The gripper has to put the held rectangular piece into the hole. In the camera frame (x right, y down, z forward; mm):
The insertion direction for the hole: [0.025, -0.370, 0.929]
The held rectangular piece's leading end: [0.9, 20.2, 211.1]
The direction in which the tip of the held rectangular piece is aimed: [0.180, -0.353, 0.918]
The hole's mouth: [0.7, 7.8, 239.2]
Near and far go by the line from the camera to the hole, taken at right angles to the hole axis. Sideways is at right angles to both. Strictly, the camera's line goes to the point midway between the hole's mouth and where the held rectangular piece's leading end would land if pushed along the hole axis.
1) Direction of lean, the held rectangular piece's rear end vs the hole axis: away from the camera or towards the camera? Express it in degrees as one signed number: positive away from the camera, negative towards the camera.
0

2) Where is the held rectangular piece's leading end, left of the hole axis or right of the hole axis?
right

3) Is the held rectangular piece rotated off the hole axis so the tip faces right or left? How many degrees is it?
9° right

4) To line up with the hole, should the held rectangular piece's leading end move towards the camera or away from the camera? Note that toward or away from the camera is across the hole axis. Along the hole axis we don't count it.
towards
